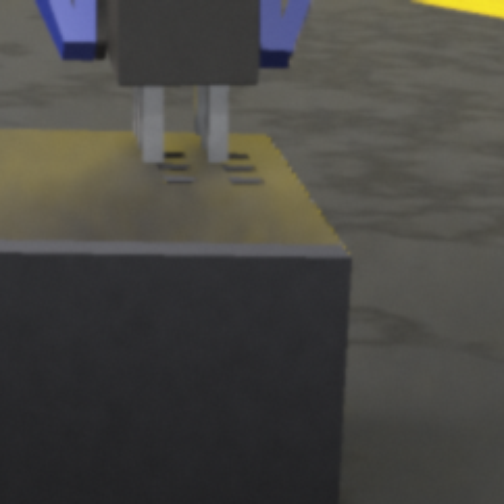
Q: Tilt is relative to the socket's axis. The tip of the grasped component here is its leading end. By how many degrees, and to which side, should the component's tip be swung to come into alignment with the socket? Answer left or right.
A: 1.7 degrees, left

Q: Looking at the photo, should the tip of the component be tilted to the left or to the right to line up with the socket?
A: To the left.

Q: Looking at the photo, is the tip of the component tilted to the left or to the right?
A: To the right.

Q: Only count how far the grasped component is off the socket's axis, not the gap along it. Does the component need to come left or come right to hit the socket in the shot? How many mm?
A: Right, 3.5 mm

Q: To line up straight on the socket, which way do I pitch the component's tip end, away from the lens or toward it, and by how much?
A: Toward the lens, 1.7°

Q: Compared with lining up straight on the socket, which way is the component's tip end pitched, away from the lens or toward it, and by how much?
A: Away from the lens, 1.7°

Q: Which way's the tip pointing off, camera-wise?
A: Away from the camera.

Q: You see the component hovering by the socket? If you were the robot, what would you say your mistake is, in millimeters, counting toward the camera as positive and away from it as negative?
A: -10.5 mm

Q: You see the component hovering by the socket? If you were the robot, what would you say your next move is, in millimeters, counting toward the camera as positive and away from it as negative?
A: +10.5 mm

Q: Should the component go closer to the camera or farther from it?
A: Closer
